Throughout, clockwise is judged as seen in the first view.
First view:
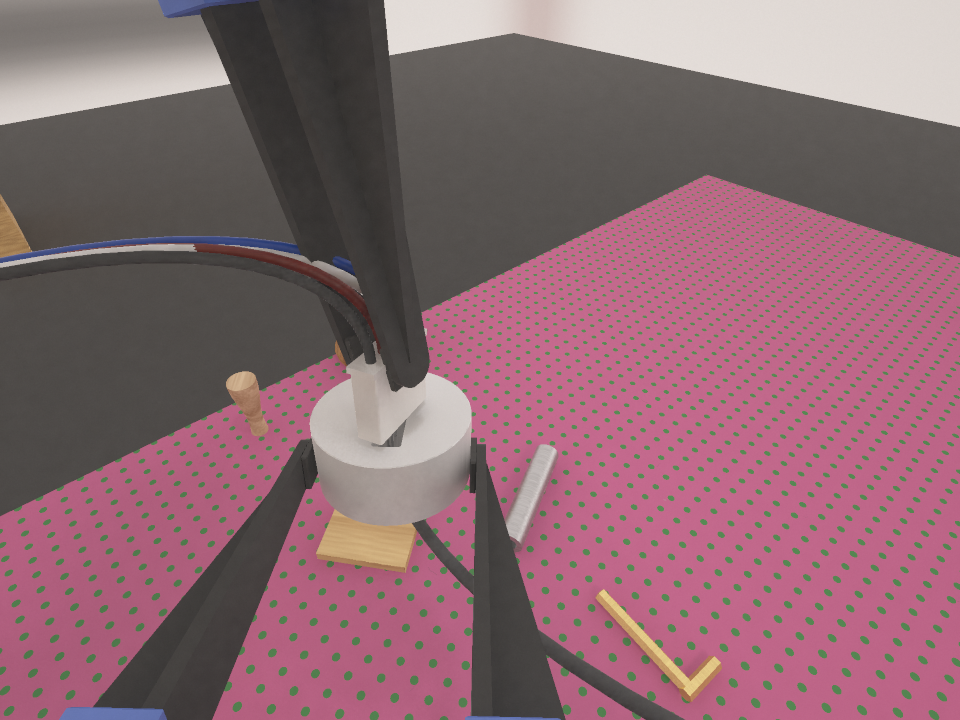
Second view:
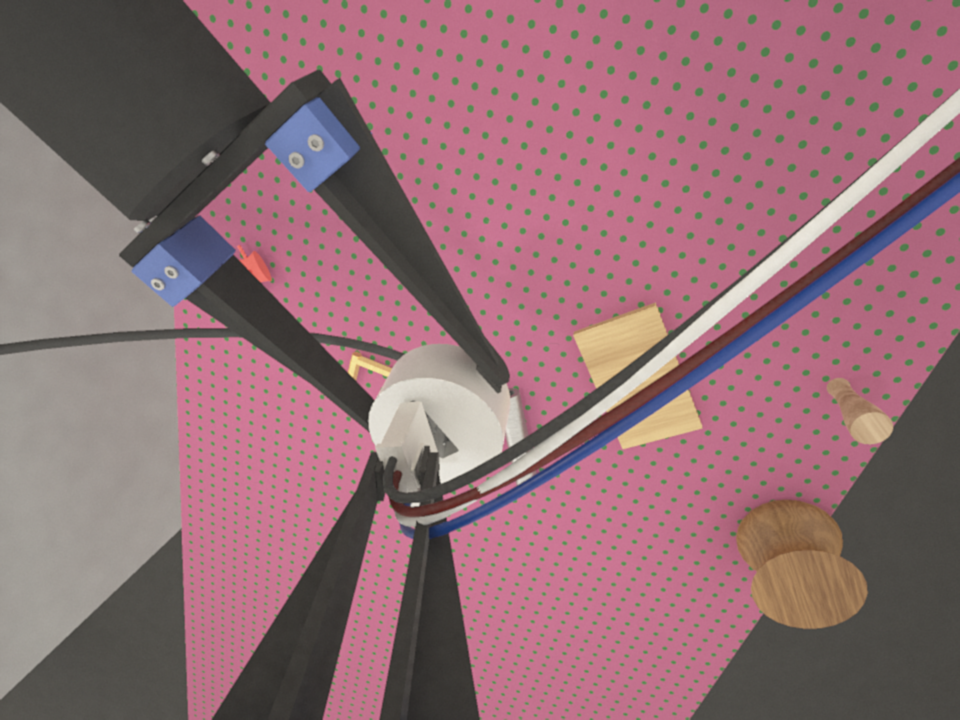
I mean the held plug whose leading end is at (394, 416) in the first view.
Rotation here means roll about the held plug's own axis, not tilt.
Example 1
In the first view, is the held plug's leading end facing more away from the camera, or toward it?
Away

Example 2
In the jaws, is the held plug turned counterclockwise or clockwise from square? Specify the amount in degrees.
12° counterclockwise
